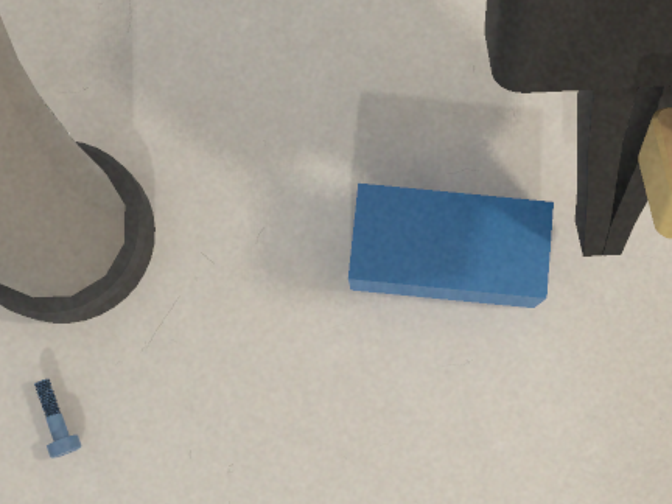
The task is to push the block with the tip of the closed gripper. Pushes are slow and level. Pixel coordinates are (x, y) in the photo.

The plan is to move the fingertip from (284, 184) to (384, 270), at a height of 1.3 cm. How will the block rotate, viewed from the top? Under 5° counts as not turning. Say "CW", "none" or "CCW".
CCW
